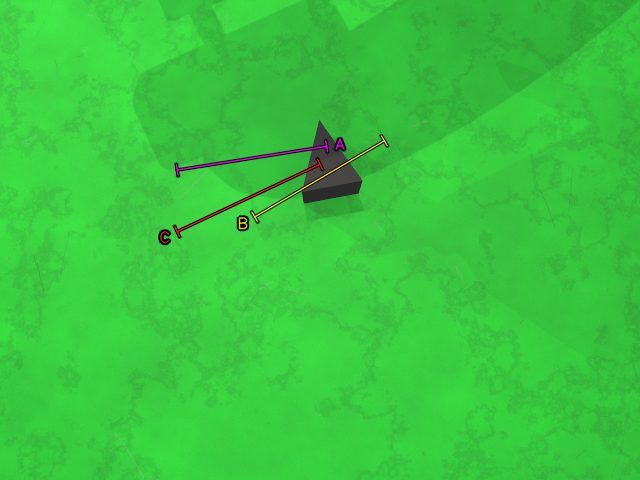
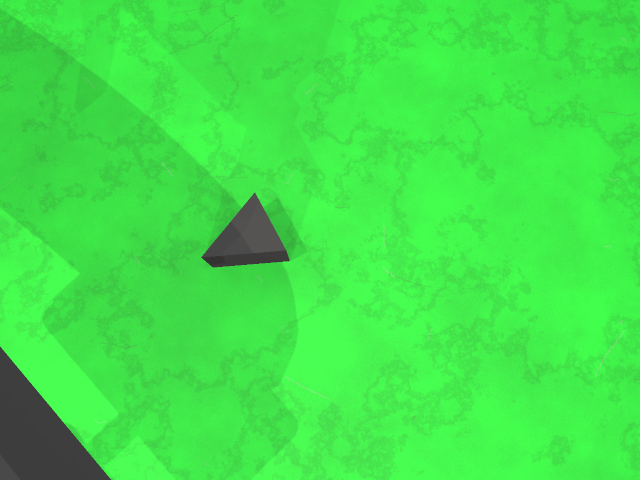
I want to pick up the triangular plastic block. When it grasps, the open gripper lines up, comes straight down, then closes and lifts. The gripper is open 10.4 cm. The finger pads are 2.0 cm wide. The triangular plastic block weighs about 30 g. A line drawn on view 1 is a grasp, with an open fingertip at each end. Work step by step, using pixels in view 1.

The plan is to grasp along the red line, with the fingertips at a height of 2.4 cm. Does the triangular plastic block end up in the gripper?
Open fingertips: (177, 231) and (320, 164)
Way in: a finger hits the triangular plastic block at (327, 171).
Answer: No
